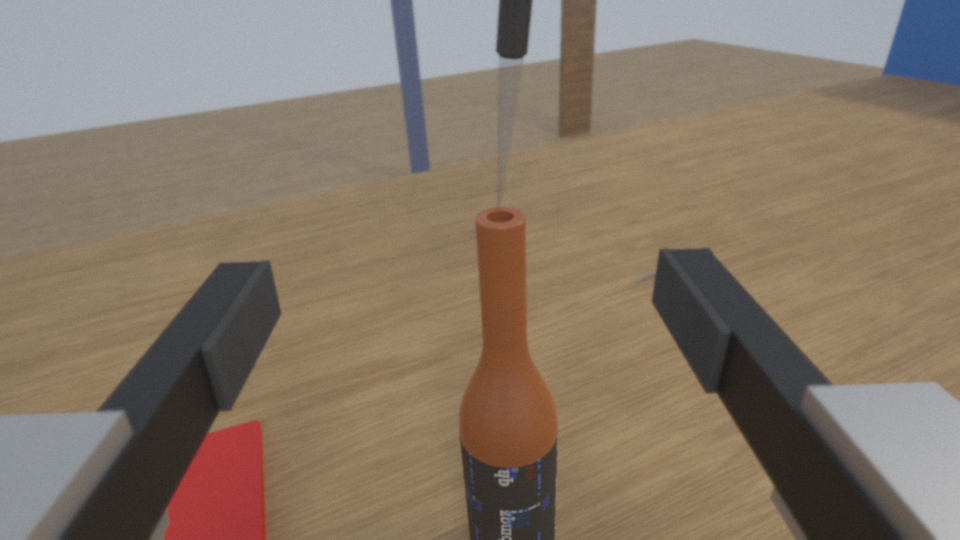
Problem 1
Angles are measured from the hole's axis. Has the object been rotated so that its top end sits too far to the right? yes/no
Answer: yes
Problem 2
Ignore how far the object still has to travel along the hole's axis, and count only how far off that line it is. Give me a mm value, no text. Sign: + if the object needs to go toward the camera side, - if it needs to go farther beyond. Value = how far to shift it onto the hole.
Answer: 6.1
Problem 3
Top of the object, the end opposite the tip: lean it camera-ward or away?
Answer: Away
